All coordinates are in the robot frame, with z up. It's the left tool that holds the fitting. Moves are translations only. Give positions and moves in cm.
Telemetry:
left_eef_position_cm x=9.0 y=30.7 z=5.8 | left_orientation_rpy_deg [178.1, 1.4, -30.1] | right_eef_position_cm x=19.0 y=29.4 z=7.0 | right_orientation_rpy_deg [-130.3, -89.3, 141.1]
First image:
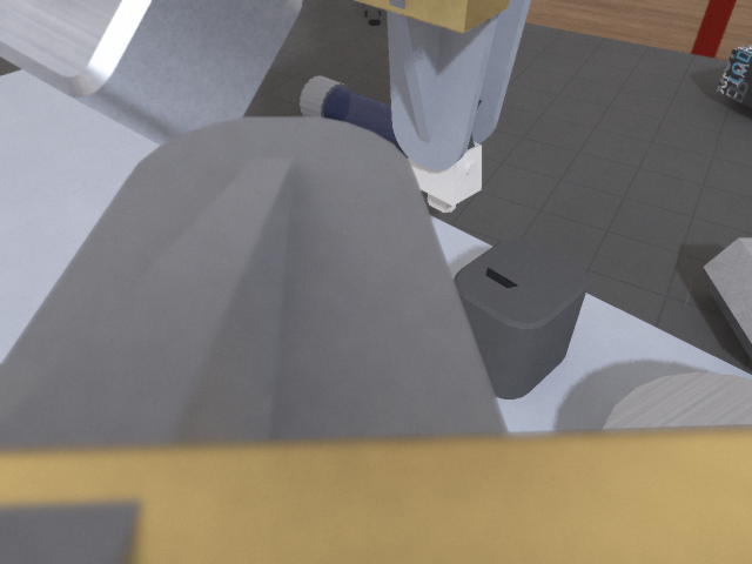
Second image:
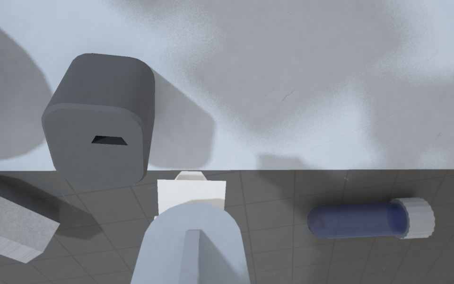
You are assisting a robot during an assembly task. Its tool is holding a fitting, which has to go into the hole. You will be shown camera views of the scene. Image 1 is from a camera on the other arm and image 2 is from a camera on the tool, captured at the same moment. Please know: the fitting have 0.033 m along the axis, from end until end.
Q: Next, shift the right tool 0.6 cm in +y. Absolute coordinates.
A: x=19.0 y=30.0 z=7.0

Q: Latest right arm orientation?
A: [-130.3, -89.3, 141.1]
